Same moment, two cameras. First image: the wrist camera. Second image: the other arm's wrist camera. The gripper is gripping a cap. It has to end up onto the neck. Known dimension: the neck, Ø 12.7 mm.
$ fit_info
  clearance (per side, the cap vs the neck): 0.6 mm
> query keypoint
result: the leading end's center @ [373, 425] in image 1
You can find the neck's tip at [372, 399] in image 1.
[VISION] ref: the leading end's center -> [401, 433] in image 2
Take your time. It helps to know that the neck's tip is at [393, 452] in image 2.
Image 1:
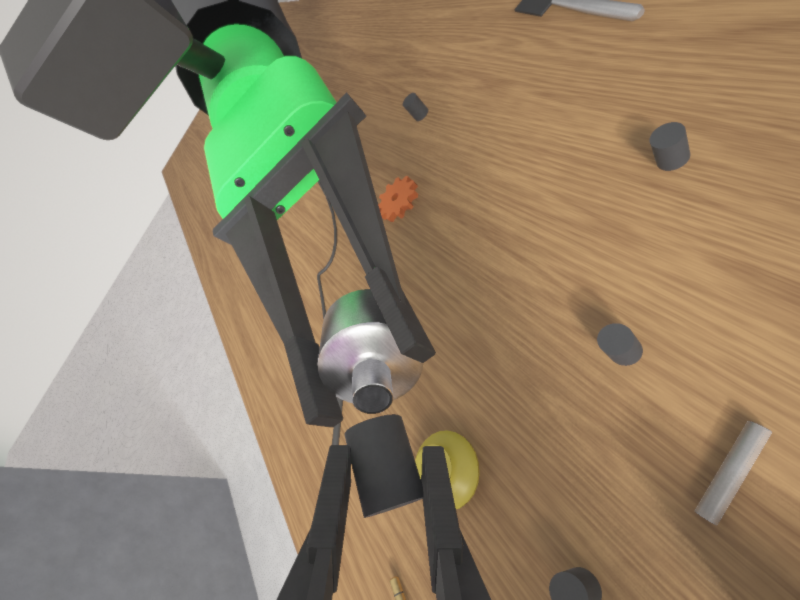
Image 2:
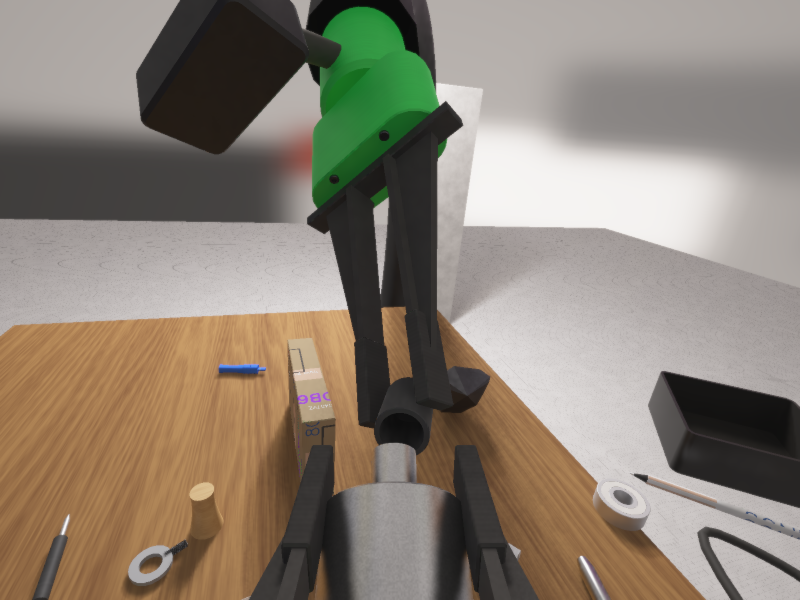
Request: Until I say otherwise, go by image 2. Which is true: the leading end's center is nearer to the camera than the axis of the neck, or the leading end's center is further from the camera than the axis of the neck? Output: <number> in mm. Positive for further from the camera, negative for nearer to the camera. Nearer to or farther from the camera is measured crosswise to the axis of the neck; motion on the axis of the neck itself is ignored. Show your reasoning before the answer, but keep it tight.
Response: Image 2: leading end at [401, 433], neck at [393, 452]
Image 1: leading end at [373, 425], neck at [372, 399]
Let g be the gap along the axis, d the offset away from image 2's camera, and s the offset to the right in image 2
s ≈ 2.3 mm
In image 2 it looks 5.4 mm out along the axis: 0.9 g - 0.43 d = 5.4
In image 1 it looks 7.3 mm out along the axis: 0.69 g + 0.56 d + 0.46 s = 7.3
Solving: g = 7.1 mm, d = 2.4 mm
Answer: +2.4
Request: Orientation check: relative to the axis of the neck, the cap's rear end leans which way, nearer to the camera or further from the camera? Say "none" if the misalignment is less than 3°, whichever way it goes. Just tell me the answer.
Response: Further
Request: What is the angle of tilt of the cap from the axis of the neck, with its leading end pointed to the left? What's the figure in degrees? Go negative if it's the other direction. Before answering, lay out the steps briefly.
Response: Leading end at [401, 433]
20 mm back along its center line: [408, 403]
If it were straight, that would be at [400, 379]
The difference has a component of 8.3 px to the right
At about 2.87 px/mm, that's 8.3 / 2.87 = 2.9 mm
Its rear end leans asin(2.9 / 20) = 8° that way, so its leading end points to the left
Answer: +8
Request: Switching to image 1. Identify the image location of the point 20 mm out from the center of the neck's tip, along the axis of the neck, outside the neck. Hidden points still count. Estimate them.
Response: [375, 453]
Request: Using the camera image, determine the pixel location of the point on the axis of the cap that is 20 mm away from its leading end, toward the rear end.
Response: [392, 497]
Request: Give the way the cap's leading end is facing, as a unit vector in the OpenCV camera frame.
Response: [-0.29, -0.84, 0.47]
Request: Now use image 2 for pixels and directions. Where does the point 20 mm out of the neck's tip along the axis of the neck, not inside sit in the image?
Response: [393, 393]
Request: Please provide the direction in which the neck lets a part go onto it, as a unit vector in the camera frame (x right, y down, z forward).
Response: [0.00, 0.70, -0.71]
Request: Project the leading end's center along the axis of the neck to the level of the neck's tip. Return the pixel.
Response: [401, 456]
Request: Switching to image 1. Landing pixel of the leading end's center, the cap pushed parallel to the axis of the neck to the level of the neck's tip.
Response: [372, 407]
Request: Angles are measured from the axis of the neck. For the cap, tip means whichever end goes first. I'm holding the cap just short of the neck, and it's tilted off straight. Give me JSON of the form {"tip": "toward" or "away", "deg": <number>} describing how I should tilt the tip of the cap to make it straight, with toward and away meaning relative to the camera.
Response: {"tip": "away", "deg": 30}
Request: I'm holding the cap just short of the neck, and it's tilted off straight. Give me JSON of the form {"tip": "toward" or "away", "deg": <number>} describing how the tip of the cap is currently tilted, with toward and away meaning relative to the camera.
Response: {"tip": "toward", "deg": 30}
